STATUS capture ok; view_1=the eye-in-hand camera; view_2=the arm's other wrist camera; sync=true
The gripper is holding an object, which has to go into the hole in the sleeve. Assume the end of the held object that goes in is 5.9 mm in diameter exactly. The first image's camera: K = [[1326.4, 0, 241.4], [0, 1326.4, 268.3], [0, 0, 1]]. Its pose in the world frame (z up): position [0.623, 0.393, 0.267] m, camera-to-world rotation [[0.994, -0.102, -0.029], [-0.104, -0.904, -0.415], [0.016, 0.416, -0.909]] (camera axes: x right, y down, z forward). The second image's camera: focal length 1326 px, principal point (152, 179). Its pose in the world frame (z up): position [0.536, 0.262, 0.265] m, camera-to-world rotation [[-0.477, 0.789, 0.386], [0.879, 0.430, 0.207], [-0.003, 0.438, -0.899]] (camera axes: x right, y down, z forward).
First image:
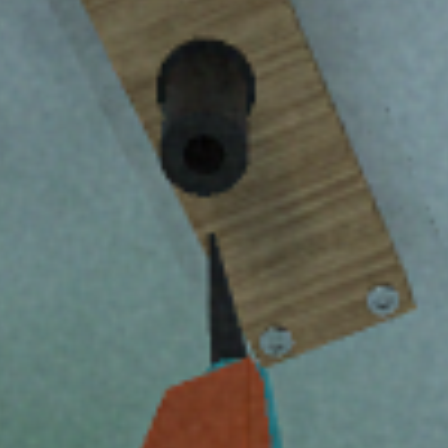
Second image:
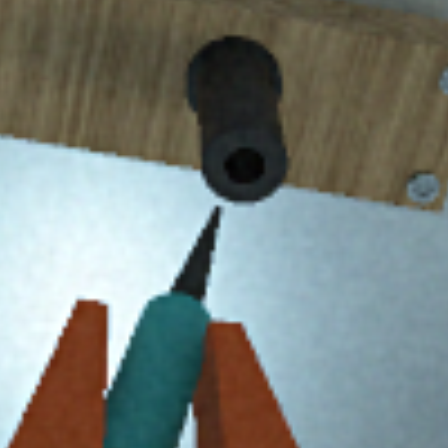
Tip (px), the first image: (211, 236)
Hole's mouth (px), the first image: (204, 155)
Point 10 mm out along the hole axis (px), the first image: (203, 176)
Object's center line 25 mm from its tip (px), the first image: (226, 337)
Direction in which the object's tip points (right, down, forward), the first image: [-0.10, -0.57, 0.82]
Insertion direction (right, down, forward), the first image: [-0.02, -0.42, 0.91]
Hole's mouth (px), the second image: (244, 166)
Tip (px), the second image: (218, 209)
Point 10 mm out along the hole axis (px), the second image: (248, 192)
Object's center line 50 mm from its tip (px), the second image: (154, 384)
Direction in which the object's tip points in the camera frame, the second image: [0.20, -0.40, 0.90]
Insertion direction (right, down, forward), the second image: [0.00, -0.44, 0.90]
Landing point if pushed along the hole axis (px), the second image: (213, 154)
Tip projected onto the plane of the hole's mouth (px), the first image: (212, 187)
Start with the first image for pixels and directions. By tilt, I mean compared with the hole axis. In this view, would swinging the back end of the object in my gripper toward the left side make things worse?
No
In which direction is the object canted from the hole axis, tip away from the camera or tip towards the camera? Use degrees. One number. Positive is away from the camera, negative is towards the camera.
-10
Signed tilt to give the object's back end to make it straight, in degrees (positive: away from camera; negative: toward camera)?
-10°
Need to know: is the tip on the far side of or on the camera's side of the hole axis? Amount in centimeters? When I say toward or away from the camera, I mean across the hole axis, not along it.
Far side, 0.57 cm
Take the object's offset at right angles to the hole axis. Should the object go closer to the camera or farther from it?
Closer
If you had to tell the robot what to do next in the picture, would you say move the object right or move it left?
I'd say move it left.
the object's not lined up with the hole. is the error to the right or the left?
to the right
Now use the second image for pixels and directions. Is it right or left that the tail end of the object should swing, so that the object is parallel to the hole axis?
Right
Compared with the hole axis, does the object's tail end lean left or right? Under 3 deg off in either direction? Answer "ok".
Left
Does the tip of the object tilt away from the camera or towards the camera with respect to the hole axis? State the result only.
Away
